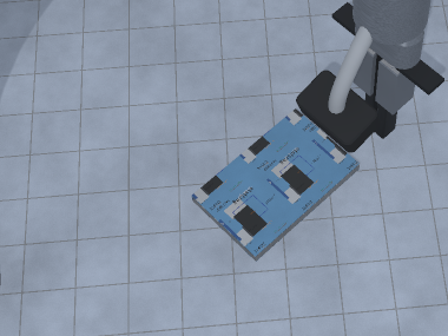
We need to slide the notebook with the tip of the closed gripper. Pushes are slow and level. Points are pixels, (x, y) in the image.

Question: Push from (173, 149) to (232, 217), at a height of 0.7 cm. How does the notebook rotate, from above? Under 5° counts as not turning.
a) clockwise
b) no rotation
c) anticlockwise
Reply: c
